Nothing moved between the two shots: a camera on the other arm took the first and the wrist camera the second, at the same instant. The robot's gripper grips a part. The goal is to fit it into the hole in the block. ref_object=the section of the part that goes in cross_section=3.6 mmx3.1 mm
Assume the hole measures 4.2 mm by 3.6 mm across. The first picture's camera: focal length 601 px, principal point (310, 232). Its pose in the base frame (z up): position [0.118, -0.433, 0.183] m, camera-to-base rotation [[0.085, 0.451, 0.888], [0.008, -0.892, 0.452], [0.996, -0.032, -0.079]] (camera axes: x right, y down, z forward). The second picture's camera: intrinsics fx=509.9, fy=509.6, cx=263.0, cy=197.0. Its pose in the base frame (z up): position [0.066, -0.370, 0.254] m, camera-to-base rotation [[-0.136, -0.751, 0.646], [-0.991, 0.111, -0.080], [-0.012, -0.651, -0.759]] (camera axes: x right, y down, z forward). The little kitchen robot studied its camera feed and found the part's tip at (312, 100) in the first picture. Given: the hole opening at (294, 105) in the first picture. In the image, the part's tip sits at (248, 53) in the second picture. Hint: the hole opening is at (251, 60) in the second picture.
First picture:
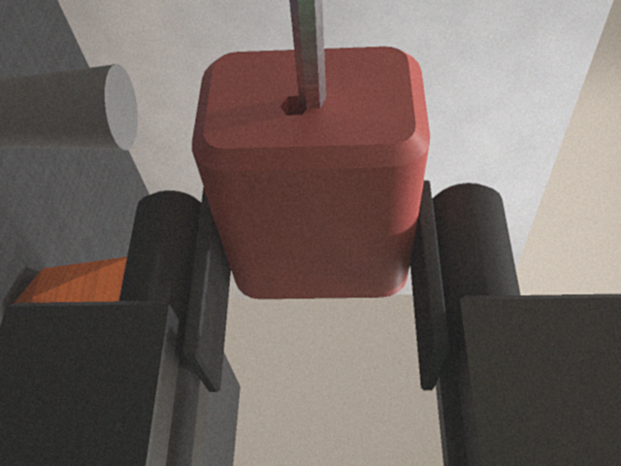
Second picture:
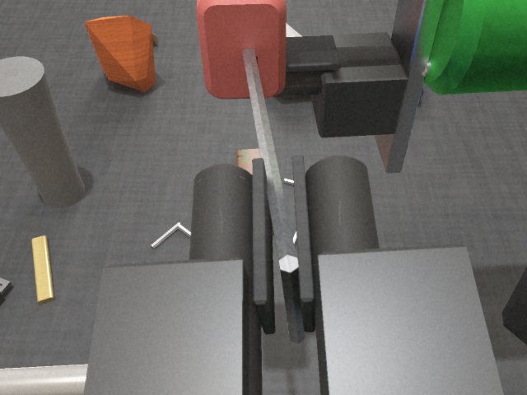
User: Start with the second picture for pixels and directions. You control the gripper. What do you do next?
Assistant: Tilt the part's tail end 5.8° left, pivoting on its tip. Turn it 4.7° clockwise, as seen from its tail end. Shift the part 0.6 mm right and 2.4 mm farther from the camera. Then slide it straight in.
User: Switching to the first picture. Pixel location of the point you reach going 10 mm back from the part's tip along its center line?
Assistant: (308, 44)
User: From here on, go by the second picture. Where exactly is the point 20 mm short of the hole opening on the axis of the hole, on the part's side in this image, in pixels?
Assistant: (251, 107)
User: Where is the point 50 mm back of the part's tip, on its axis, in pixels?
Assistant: (274, 190)
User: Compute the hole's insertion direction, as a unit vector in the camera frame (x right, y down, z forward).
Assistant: [-0.02, -0.74, 0.67]
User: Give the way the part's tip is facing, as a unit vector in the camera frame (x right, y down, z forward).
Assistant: [-0.12, -0.73, 0.68]
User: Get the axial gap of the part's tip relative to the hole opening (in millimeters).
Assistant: 0.3 mm
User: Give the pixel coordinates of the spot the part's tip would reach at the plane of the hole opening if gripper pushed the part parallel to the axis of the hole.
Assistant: (248, 52)
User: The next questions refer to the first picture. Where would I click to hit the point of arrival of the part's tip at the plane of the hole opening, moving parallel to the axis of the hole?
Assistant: (312, 102)
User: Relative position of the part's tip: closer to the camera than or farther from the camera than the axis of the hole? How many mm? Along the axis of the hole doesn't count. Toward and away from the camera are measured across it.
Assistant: Farther, 0.3 mm
